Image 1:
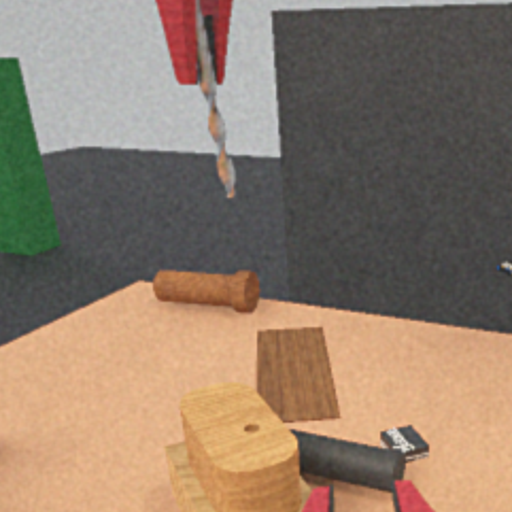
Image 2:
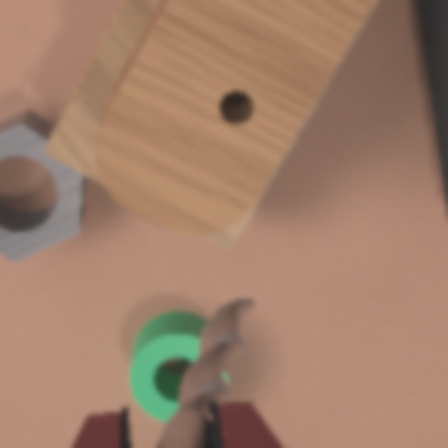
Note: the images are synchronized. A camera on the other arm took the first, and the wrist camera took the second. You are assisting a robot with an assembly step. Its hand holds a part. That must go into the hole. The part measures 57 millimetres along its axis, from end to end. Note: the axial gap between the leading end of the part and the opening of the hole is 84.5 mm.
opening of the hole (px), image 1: (252, 428)
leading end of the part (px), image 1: (231, 195)
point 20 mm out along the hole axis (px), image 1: (247, 379)
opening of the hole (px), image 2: (236, 107)
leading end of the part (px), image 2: (235, 308)
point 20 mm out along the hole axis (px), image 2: (240, 136)
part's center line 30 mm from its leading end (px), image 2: (193, 426)
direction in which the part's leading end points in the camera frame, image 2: [0.18, -0.24, 0.95]
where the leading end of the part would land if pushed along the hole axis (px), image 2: (221, 128)
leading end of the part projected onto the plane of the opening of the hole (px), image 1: (255, 434)
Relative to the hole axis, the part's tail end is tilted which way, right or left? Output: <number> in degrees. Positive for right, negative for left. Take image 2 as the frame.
-9
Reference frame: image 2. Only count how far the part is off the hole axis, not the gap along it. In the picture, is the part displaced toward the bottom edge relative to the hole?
Yes
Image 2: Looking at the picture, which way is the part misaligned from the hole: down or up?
Down
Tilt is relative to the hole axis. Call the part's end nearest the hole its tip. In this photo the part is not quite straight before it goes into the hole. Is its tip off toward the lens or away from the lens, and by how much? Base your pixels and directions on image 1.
Away from the lens, 6°
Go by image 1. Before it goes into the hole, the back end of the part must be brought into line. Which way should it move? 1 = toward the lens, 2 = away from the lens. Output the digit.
2
